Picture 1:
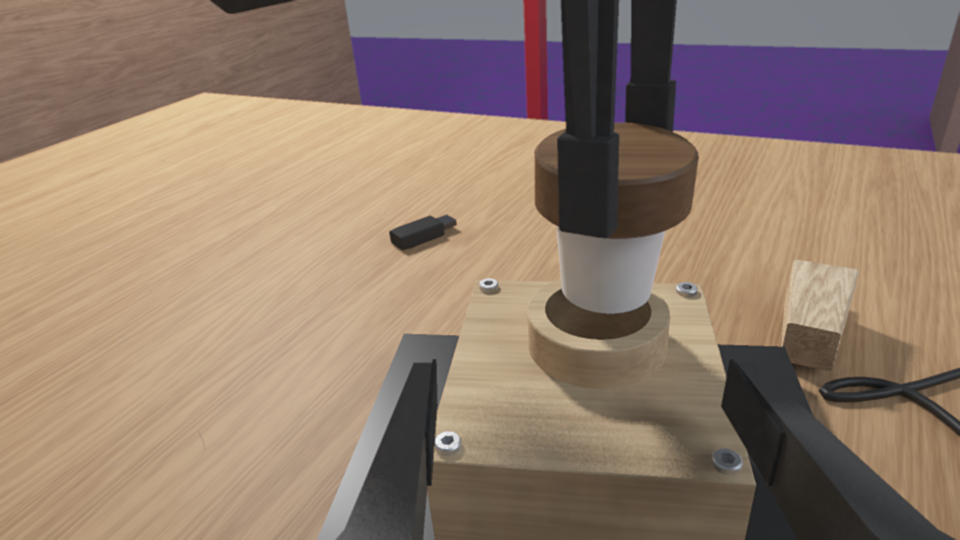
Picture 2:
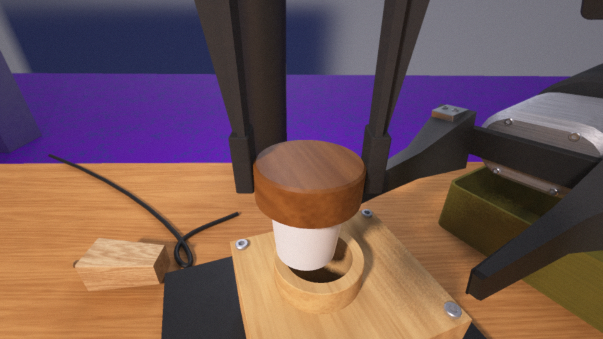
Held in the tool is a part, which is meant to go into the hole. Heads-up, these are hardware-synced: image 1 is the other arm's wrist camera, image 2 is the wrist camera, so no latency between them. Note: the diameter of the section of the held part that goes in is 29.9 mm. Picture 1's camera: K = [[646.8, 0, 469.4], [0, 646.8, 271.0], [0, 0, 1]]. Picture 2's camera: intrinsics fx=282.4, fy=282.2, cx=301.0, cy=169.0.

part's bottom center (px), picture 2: (305,247)
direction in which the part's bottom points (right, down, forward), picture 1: [0.06, 0.85, 0.53]
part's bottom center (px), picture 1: (605,287)
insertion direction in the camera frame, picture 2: [-0.01, 0.86, 0.51]
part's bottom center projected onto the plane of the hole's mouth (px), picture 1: (605,298)
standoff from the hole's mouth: 3.8 mm

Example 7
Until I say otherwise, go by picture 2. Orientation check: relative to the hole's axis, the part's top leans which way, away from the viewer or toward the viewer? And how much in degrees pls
1.9 degrees away
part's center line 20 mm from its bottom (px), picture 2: (307,211)
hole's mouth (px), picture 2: (318,254)
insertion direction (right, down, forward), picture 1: [0.08, 0.86, 0.50]
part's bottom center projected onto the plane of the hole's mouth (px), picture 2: (305,253)
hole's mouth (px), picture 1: (597,308)
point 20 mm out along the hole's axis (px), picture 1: (599,248)
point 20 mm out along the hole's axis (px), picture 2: (320,220)
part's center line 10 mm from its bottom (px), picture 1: (607,258)
